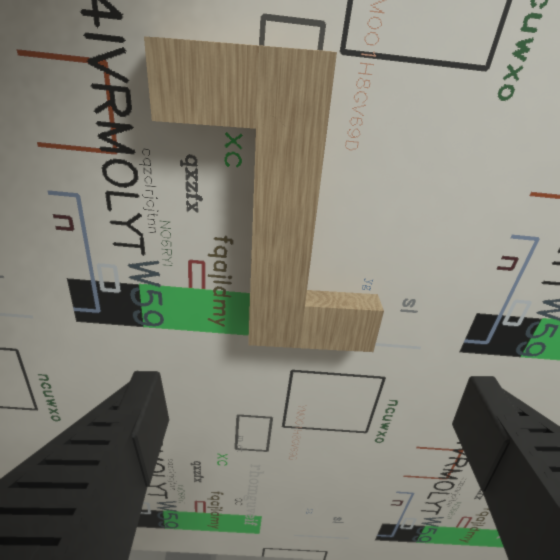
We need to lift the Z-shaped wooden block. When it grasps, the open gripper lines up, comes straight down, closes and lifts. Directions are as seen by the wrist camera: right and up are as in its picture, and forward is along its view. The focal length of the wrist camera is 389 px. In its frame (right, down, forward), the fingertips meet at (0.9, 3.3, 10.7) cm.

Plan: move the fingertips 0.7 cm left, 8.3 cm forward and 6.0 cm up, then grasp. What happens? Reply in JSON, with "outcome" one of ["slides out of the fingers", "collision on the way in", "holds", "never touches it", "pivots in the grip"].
{"outcome": "holds"}

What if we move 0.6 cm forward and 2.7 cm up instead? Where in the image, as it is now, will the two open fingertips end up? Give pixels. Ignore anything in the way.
(171, 298) and (450, 302)

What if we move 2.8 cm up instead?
(165, 293) and (459, 298)

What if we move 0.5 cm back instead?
(160, 401) and (467, 406)

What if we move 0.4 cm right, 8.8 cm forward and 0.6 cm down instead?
(224, 356) and (385, 359)

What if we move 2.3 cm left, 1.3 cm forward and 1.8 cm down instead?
(105, 442) and (366, 446)

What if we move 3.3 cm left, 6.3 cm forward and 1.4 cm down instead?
(132, 385) and (317, 388)

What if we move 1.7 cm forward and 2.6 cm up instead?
(181, 299) and (434, 303)
